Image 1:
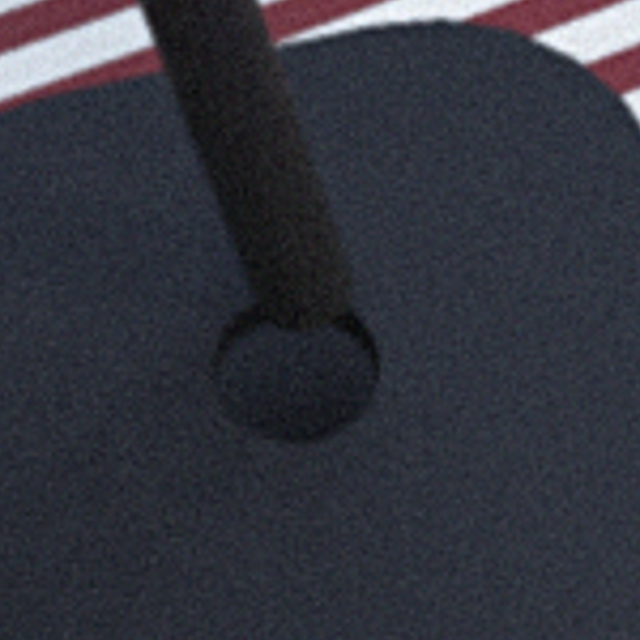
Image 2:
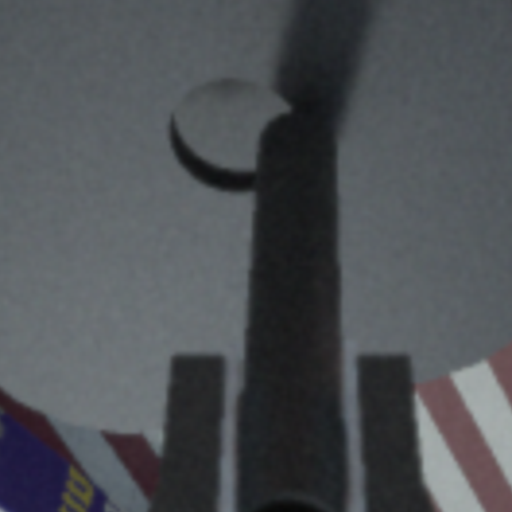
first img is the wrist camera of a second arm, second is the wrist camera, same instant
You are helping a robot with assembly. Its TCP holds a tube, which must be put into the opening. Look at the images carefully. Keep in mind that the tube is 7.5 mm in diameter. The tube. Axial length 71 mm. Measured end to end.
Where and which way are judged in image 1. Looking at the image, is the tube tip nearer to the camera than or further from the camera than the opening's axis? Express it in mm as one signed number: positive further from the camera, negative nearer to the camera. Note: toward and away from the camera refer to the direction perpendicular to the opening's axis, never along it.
5.9
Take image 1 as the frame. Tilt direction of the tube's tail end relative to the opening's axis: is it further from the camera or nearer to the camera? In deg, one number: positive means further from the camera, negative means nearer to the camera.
4
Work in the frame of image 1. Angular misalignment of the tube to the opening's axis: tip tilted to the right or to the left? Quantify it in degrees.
right, 11 deg
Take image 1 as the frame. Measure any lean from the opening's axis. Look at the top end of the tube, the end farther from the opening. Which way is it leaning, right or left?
Left
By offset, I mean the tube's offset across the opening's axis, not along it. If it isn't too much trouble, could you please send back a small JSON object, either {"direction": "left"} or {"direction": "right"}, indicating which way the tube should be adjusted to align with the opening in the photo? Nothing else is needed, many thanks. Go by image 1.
{"direction": "left"}
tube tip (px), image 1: [304, 289]
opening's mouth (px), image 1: [295, 366]
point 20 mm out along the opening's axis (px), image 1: [291, 222]
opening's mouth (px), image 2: [235, 137]
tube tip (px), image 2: [297, 148]
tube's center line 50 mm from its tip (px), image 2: [292, 393]
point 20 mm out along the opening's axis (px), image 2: [213, 259]
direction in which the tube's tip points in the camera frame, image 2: [-0.05, -0.47, 0.88]
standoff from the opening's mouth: 0.9 mm
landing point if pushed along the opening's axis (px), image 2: [298, 143]
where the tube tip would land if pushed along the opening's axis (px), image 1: [304, 295]
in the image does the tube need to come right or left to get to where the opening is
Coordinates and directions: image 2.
left
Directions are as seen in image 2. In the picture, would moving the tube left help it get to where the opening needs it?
Yes
